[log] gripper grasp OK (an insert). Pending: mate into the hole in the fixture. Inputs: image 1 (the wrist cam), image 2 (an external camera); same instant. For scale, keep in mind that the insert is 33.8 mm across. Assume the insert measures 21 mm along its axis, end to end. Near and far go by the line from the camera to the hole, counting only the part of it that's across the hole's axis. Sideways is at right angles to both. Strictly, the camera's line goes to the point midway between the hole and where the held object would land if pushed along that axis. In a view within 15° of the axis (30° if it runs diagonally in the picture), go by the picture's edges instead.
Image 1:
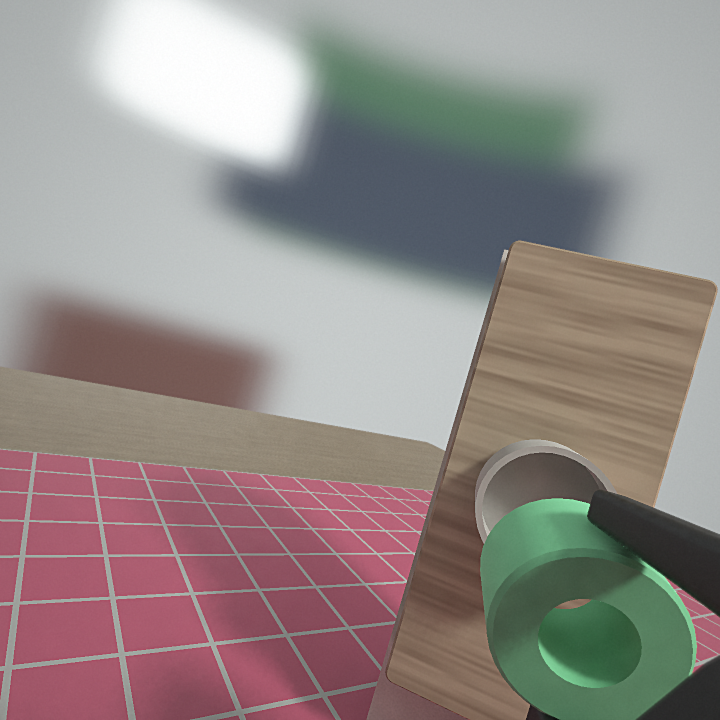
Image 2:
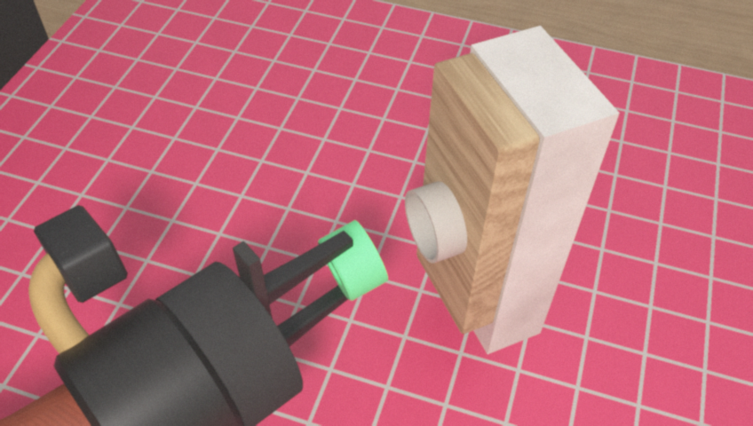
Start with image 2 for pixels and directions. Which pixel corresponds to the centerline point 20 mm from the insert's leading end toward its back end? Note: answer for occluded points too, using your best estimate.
[335, 270]
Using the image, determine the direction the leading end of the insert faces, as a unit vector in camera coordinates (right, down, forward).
[0.87, -0.47, 0.17]
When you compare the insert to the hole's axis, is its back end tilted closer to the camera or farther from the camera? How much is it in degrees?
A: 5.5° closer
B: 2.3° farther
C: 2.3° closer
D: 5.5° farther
D
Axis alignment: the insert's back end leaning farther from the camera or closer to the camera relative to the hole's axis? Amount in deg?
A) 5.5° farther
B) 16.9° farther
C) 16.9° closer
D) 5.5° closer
A
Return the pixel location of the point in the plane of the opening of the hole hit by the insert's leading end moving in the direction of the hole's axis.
[420, 233]
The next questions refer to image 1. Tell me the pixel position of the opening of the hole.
[546, 515]
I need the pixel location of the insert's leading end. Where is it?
[561, 573]
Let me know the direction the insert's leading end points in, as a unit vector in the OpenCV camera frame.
[0.21, -0.12, 0.97]
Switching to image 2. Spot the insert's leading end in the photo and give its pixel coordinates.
[370, 250]
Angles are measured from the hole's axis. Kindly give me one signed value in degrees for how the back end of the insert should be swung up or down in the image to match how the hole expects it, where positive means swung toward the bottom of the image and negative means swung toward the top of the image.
-9.7°
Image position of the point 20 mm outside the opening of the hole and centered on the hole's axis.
[384, 239]
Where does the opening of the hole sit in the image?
[421, 226]
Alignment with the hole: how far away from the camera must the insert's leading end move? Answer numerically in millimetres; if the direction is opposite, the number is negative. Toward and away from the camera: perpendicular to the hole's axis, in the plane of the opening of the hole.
-4
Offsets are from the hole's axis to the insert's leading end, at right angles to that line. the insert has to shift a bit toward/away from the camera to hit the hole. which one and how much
toward, 4 mm
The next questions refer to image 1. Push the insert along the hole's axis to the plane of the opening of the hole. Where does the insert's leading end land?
[542, 534]
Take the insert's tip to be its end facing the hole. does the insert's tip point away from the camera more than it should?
no
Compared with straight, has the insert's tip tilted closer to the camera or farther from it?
Closer to the camera.
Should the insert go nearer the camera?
Yes
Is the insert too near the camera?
No
